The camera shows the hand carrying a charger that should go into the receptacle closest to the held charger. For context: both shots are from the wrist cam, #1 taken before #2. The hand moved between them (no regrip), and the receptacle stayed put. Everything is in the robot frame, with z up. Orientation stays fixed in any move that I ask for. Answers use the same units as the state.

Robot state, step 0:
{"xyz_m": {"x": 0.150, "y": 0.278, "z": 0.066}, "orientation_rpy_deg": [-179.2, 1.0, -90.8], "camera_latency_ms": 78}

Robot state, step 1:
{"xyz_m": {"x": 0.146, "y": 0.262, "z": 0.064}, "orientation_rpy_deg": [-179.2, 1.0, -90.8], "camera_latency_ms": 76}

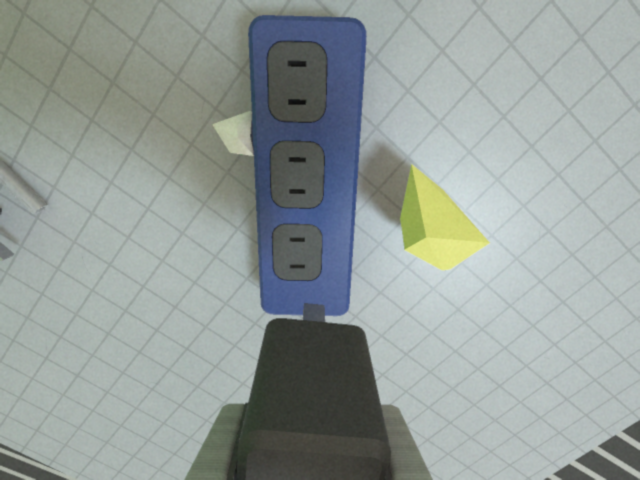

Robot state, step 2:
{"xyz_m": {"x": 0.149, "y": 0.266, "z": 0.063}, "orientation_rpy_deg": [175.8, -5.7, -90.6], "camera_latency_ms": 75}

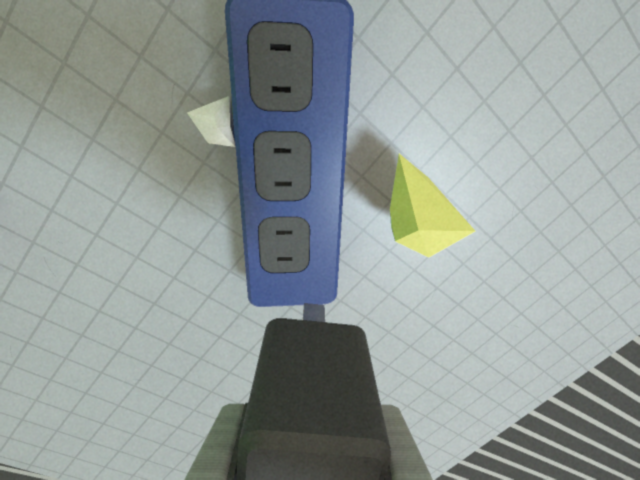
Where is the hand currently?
{"x": 0.149, "y": 0.266, "z": 0.063}

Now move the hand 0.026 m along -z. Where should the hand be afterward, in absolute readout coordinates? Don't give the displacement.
{"x": 0.149, "y": 0.266, "z": 0.037}

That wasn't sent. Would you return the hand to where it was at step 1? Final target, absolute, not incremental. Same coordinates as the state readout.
{"x": 0.146, "y": 0.262, "z": 0.064}
